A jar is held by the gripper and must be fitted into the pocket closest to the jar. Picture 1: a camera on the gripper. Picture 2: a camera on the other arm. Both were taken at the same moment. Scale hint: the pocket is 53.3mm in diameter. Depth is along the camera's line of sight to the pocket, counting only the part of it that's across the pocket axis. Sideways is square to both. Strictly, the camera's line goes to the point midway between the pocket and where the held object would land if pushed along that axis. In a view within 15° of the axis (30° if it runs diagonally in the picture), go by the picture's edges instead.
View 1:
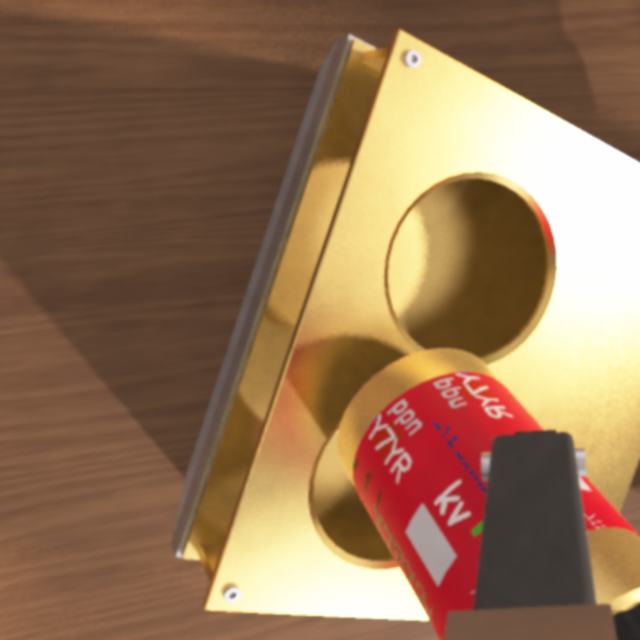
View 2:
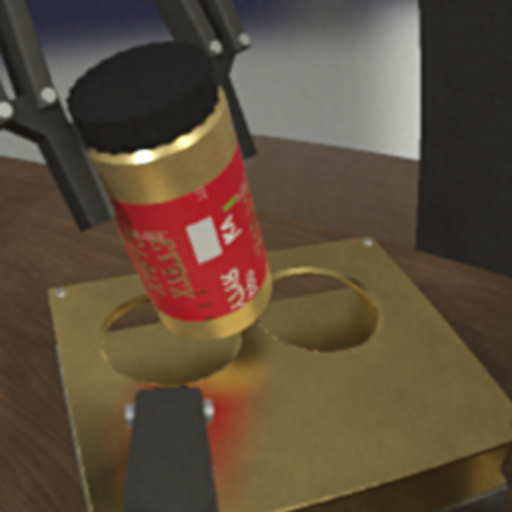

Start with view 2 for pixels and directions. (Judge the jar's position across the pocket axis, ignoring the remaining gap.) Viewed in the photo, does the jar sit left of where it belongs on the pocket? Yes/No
No
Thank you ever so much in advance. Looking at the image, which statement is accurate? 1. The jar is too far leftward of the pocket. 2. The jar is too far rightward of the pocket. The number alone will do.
2
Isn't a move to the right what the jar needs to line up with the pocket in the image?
No
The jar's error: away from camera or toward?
Away from the camera.
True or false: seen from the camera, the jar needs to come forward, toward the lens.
True
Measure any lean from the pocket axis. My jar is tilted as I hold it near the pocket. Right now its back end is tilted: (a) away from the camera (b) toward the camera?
b
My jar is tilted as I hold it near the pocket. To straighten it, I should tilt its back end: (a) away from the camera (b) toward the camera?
a
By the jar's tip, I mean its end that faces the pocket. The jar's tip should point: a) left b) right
a
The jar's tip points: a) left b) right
b
